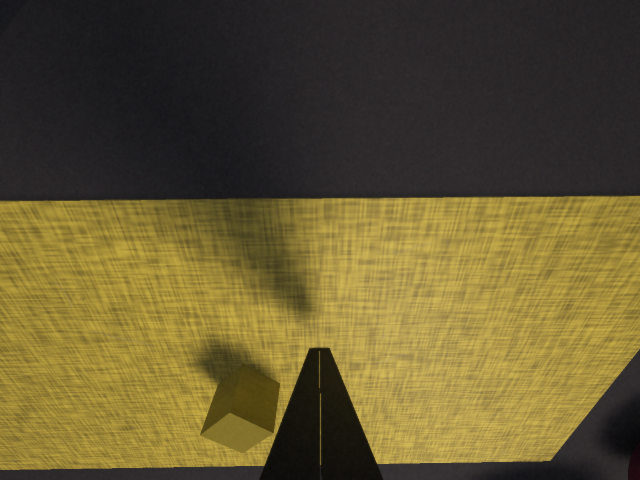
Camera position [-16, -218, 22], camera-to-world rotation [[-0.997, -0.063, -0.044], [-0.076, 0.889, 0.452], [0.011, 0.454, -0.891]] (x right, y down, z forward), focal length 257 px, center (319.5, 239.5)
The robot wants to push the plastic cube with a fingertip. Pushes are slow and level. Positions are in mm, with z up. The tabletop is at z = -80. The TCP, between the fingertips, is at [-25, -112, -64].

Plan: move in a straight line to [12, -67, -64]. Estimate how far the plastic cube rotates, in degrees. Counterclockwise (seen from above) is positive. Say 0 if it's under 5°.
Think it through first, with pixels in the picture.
The push goes from [319, 354] to [248, 407].
In the picture, it goes mostly left.
The center of mass is at [243, 407]. Projected to the push's height, it's at [242, 411].
The push's line passes through the center of mass.
Pushing left, through the center of mass, slides it with almost no turn.
Answer: 0

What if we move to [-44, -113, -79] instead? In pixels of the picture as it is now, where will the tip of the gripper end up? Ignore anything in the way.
[354, 331]

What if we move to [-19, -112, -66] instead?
[306, 350]
